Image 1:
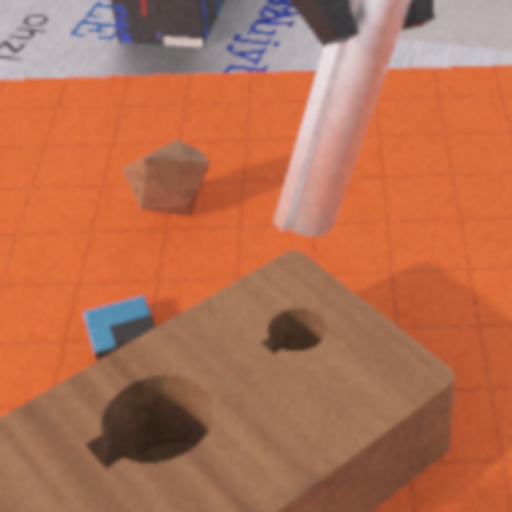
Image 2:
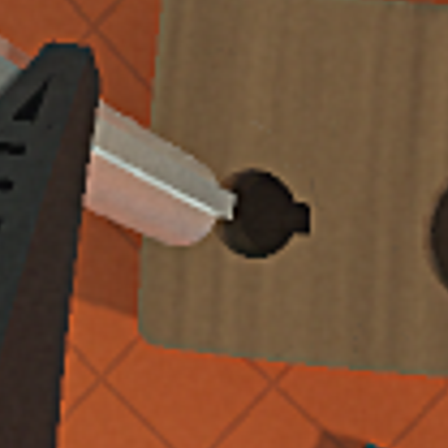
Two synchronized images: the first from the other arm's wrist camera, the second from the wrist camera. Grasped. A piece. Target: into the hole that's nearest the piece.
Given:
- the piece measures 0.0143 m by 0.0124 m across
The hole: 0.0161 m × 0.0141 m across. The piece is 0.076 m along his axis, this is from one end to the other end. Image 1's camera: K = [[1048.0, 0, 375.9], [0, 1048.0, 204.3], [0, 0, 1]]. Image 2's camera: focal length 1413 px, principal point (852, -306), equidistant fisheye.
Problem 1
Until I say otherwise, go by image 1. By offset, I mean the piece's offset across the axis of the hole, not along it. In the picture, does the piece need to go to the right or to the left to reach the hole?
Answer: It needs to go to the left.
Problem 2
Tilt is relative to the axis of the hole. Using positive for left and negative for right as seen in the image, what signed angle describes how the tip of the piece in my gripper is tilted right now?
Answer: 16.2°
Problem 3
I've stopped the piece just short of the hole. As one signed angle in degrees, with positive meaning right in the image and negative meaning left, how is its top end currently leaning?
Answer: 16.2°
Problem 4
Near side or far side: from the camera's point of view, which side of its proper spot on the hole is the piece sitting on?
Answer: Far side
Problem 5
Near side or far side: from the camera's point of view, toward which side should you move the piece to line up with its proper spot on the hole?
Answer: Near side
